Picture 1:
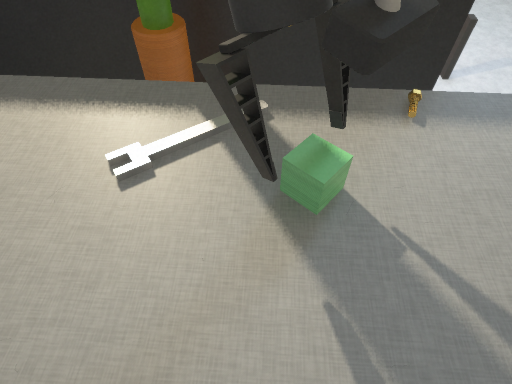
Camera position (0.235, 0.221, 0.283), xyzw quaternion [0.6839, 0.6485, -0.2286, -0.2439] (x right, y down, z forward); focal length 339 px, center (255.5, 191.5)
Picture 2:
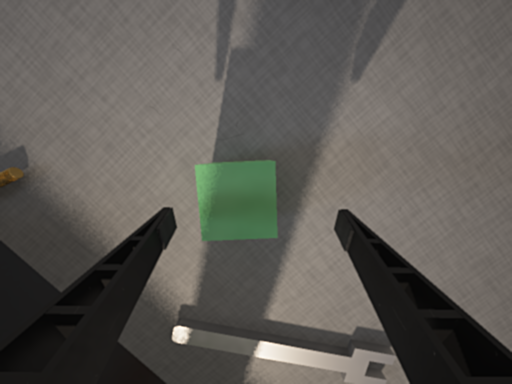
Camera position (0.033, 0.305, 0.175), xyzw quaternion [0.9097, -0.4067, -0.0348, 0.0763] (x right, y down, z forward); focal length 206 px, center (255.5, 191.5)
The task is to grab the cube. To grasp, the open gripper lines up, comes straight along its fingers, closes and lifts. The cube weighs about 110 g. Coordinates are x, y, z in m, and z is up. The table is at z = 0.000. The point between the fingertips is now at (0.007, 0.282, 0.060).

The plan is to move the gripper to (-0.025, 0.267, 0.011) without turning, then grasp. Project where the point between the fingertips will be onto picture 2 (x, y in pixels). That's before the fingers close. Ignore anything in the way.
(244, 240)

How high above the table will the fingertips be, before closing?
0.011 m

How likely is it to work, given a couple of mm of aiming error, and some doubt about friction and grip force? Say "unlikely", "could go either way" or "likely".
unlikely

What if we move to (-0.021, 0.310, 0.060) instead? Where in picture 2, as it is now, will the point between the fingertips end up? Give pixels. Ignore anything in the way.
(188, 222)

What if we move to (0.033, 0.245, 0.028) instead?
(316, 213)

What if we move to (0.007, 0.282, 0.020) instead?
(255, 203)

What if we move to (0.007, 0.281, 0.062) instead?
(257, 221)
